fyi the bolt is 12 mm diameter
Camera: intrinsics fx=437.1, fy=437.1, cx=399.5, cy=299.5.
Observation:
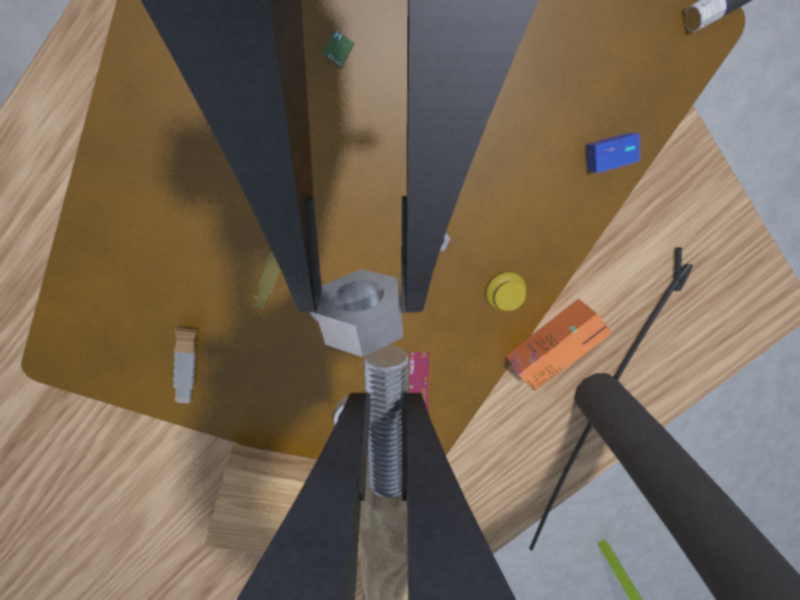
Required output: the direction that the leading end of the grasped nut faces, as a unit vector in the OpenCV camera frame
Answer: [0.12, 0.78, 0.61]
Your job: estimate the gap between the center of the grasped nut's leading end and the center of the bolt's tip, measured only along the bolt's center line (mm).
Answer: 9 mm
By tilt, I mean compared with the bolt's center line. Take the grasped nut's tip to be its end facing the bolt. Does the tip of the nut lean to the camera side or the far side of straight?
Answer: It leans to the far side, by 12°.
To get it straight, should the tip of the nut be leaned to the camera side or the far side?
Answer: Lean it 12° to the camera side.
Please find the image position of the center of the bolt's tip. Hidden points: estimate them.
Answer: (386, 355)
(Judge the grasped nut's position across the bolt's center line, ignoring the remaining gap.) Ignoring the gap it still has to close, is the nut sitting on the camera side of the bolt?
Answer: No
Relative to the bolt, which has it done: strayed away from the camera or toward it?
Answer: away
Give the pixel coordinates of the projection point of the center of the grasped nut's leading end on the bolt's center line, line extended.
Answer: (385, 327)
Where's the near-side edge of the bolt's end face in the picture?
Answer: (386, 368)
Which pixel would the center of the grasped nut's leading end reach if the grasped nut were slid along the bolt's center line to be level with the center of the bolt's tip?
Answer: (366, 354)
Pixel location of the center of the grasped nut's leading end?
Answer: (365, 326)
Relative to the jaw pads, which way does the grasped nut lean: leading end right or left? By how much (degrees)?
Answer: Right, 7°
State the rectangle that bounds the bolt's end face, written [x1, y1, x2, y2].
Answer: [364, 344, 407, 368]
